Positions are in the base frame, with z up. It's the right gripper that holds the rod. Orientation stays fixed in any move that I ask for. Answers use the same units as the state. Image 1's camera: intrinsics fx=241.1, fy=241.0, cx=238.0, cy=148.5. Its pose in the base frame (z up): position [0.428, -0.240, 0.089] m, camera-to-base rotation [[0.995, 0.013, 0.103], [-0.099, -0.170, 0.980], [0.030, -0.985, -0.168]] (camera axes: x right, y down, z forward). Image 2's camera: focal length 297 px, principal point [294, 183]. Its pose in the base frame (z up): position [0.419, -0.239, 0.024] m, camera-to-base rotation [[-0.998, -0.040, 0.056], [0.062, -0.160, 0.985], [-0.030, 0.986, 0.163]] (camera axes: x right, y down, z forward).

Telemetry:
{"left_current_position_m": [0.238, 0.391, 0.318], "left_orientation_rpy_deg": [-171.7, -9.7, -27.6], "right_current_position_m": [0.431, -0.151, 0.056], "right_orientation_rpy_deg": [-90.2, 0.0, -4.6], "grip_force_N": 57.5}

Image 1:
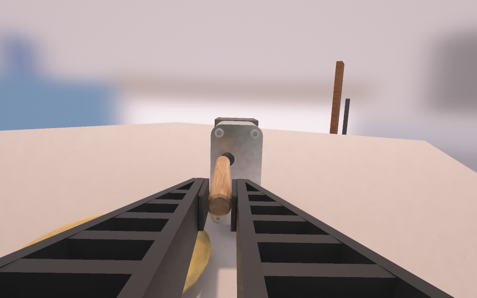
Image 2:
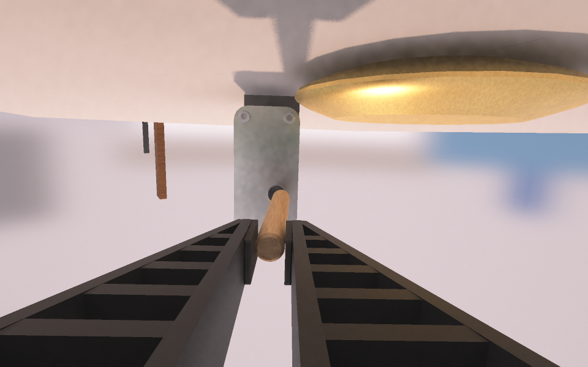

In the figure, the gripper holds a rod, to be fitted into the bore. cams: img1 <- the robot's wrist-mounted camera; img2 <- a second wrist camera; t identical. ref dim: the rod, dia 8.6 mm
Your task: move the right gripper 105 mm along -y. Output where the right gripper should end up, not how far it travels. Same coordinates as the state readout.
[0.431, -0.256, 0.056]
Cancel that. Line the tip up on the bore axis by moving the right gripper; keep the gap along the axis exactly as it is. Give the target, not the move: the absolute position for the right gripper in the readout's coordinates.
[0.434, -0.151, 0.056]
